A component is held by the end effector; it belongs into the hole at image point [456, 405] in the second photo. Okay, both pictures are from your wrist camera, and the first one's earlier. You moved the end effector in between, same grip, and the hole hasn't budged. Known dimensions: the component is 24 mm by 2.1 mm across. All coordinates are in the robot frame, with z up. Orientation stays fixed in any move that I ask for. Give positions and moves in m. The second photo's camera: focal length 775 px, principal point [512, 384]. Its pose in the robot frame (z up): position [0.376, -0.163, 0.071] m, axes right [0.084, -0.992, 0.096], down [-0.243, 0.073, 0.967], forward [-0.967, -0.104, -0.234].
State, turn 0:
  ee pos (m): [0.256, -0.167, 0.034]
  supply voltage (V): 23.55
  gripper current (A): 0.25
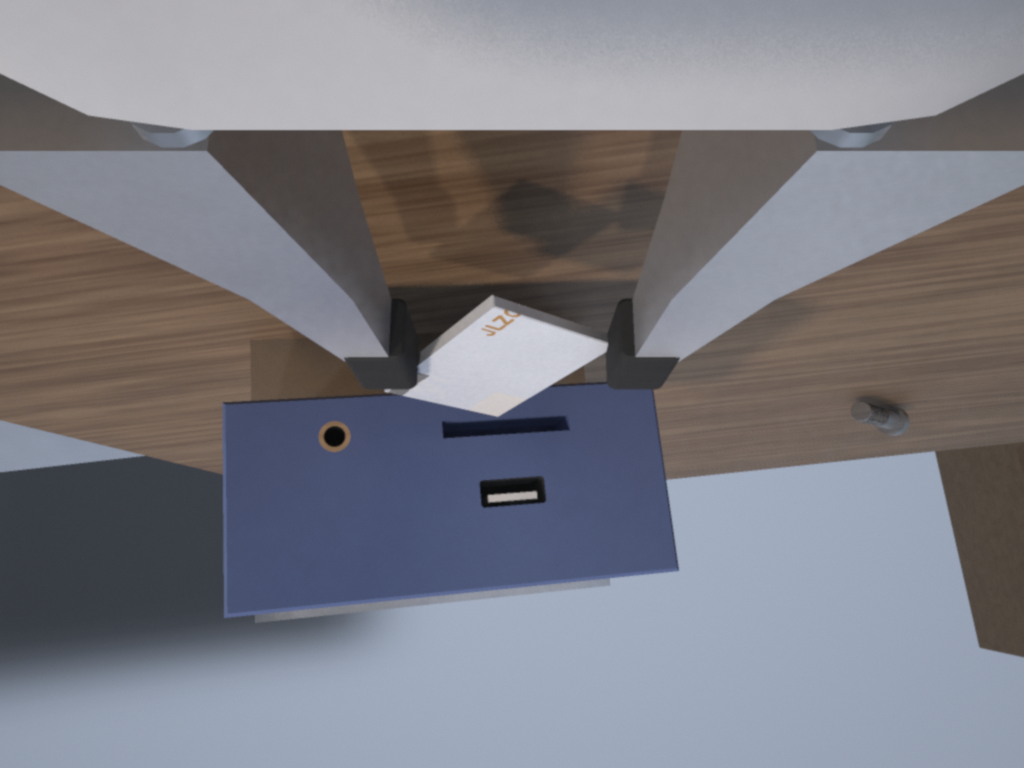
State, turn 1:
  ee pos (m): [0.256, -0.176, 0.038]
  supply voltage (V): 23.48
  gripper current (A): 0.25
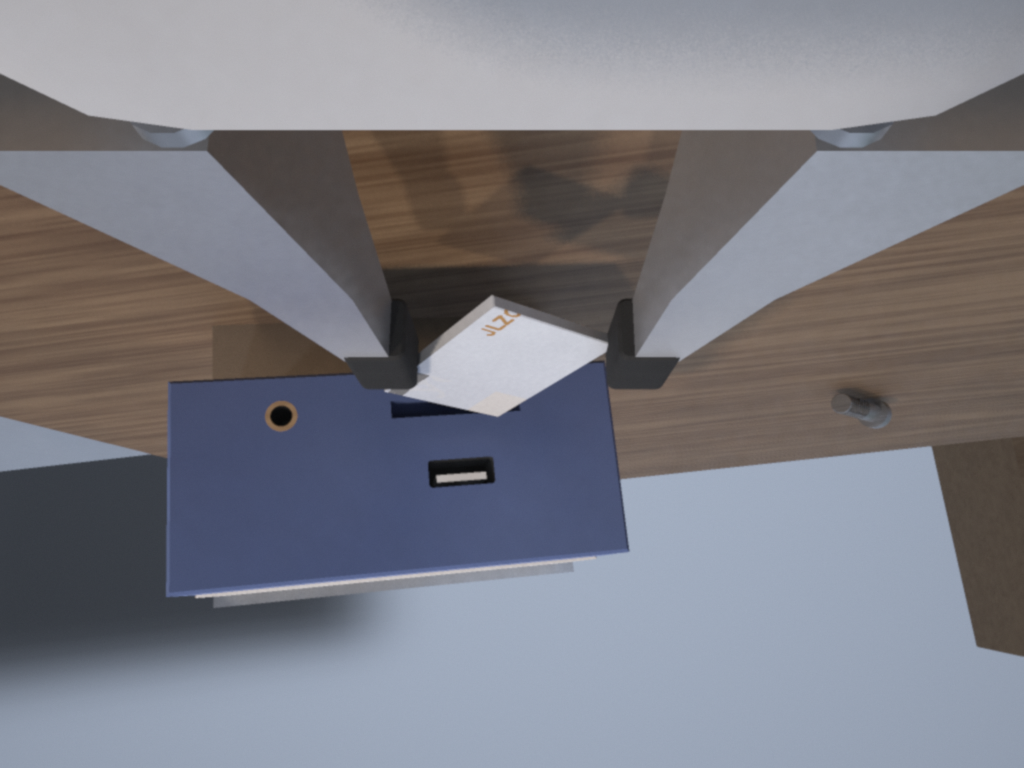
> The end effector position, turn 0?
[0.256, -0.167, 0.034]

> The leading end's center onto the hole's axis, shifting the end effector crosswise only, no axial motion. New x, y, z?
[0.256, -0.180, 0.037]

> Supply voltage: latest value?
23.48 V
